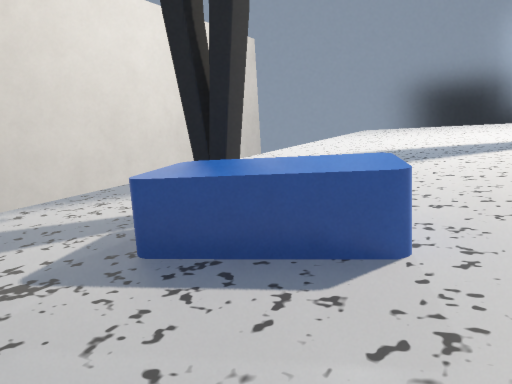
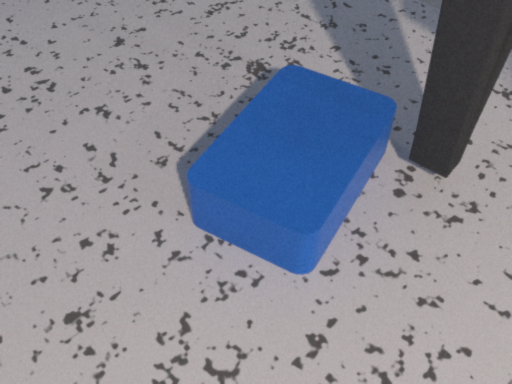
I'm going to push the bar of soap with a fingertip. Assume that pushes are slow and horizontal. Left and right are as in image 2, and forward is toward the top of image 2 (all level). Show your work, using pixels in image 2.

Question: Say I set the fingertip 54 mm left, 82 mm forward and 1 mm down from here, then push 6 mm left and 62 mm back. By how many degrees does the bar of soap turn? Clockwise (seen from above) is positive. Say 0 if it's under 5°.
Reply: Center of mass: (296, 159)
Path: (304, 54) to (299, 130)
Looking along the push, its line passes 1 mm left of the center of mass.
That leaves almost no lever to turn it.
Answer: 0
